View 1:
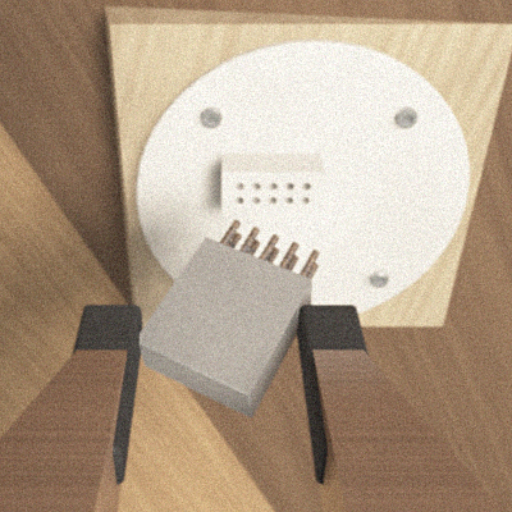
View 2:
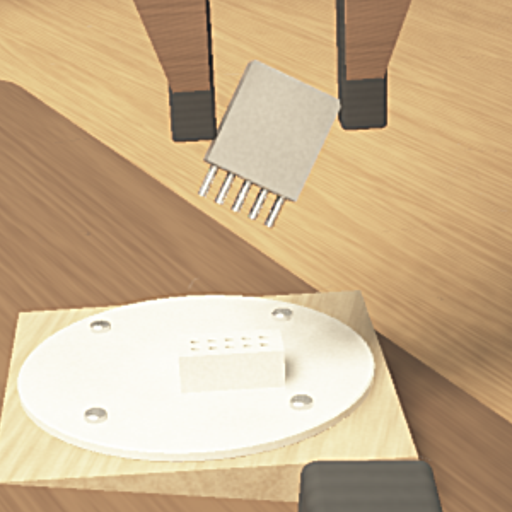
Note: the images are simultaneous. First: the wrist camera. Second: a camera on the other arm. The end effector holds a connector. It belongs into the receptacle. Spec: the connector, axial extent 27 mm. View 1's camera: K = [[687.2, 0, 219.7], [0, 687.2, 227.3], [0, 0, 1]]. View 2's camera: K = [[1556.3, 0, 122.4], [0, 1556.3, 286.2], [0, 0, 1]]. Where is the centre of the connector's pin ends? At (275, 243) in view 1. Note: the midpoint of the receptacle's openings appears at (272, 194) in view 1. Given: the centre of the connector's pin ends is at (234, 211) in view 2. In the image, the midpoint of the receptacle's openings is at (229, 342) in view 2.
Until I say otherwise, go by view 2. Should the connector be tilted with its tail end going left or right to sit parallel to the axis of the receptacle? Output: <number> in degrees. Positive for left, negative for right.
28

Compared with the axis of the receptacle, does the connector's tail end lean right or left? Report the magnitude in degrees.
Right, 28 deg

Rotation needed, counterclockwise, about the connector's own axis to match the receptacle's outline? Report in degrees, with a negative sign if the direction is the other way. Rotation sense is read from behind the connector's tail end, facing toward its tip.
0

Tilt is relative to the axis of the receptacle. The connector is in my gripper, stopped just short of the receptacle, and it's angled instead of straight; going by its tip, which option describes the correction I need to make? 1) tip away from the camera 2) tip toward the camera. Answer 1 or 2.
1

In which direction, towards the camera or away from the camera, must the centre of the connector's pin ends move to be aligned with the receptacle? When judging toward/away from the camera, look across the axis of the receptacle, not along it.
Away

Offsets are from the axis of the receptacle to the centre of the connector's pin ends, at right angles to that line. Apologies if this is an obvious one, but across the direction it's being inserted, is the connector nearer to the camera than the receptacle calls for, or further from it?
nearer

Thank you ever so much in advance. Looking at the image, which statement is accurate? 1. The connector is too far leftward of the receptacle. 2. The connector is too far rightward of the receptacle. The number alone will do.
2

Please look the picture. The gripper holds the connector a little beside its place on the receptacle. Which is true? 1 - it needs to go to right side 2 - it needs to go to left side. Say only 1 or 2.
2

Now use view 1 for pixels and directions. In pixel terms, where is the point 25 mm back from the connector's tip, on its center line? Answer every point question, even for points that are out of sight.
(200, 368)

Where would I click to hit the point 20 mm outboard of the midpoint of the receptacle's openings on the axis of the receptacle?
(279, 251)

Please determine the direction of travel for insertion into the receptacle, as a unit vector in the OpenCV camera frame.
[0.00, -0.57, 0.82]

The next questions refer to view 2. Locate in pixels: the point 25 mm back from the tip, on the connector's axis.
(291, 90)

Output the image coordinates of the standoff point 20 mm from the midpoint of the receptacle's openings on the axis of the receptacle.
(224, 251)

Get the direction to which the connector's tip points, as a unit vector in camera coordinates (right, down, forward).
[-0.42, 0.91, 0.06]

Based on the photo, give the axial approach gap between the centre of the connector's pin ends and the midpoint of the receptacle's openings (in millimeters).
32.3 mm

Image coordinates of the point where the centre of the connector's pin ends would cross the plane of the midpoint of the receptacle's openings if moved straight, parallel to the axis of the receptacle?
(242, 364)

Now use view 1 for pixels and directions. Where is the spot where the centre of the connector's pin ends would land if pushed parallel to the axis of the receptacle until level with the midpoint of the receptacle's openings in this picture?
(265, 148)
